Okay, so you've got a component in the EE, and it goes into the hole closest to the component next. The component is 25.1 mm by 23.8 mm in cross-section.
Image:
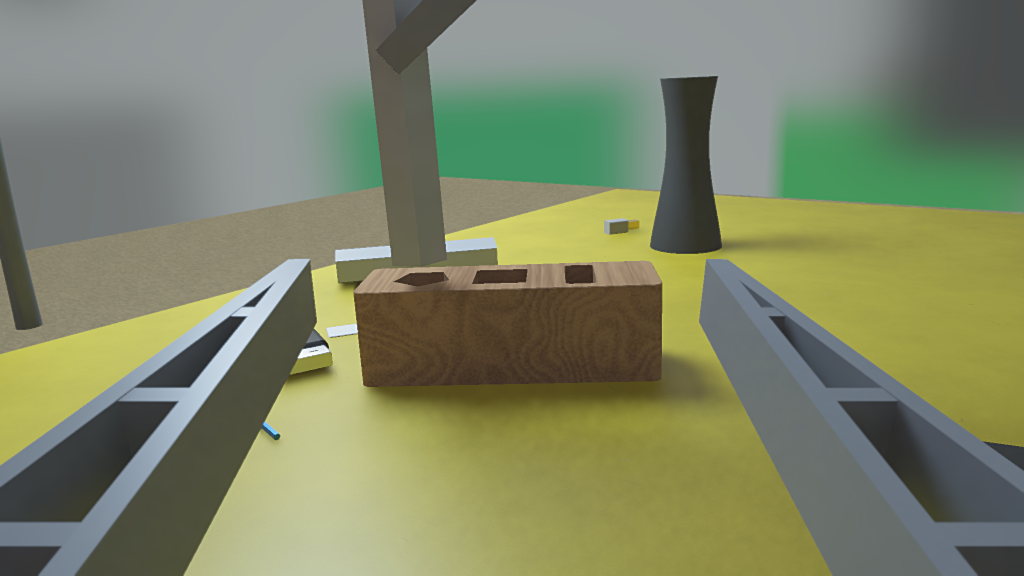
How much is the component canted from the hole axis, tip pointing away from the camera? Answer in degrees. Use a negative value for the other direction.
-1.8
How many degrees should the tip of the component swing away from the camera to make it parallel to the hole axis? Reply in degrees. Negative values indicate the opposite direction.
1.8
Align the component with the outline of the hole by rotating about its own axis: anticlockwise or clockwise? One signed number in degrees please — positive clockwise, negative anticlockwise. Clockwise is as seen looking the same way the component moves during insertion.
13.4
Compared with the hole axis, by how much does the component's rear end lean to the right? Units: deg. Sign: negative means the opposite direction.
-1.3
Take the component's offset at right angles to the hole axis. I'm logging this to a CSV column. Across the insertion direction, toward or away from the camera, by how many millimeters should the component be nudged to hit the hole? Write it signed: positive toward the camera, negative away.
-12.6
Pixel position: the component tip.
(419, 261)
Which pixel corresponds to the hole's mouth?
(422, 278)
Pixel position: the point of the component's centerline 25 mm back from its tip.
(413, 207)
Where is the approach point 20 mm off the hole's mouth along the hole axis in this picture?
(419, 237)
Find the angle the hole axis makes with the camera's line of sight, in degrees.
75.2°
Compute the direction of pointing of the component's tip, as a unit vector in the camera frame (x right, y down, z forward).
[0.07, 0.97, 0.24]
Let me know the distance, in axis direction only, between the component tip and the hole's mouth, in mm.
11.8 mm
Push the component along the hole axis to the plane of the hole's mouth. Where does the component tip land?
(421, 285)
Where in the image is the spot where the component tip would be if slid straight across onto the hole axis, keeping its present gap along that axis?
(420, 254)
